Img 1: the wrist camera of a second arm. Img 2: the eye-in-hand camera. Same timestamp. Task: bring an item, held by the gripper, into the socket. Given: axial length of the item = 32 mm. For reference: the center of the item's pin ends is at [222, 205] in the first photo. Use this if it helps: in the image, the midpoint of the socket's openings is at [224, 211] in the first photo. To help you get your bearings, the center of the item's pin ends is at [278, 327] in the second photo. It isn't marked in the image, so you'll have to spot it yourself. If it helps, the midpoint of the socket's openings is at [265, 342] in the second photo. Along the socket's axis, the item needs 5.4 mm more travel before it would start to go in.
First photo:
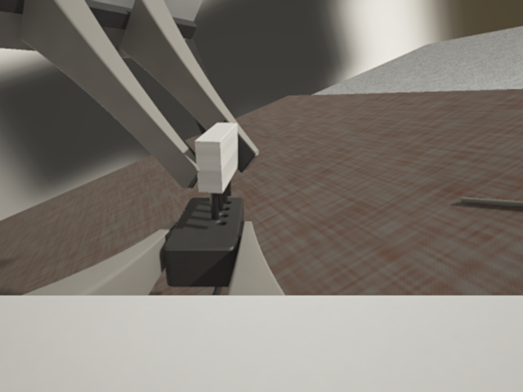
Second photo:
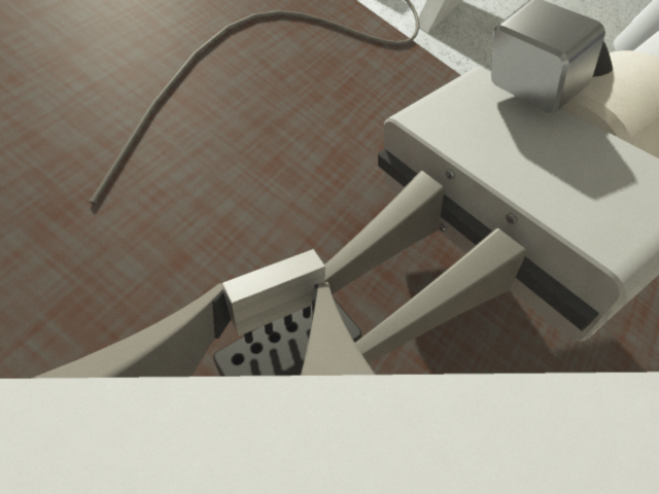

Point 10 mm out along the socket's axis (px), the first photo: [223, 190]
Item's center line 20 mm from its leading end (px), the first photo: [219, 160]
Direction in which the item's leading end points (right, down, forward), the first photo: [0.00, 0.92, 0.39]
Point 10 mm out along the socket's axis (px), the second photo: [262, 329]
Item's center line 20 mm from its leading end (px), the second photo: [276, 296]
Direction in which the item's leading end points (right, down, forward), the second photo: [-0.05, 0.67, 0.74]
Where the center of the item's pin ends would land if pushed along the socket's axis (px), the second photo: [279, 334]
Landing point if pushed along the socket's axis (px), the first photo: [222, 217]

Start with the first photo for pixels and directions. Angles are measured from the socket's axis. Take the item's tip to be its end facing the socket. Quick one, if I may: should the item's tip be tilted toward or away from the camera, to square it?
Toward

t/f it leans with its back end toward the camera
true

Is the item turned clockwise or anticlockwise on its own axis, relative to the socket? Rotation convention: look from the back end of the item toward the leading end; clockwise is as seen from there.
Clockwise

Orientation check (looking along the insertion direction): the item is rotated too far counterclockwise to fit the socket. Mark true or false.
False

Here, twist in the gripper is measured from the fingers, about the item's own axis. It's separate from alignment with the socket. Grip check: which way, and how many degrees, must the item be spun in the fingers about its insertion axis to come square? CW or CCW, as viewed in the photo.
CW 29°

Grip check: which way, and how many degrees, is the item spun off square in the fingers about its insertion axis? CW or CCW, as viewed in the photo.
CCW 29°

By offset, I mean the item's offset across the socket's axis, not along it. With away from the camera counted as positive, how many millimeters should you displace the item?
6.3 mm

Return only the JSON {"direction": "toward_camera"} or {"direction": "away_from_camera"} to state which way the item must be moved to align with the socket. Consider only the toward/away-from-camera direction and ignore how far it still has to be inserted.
{"direction": "away_from_camera"}
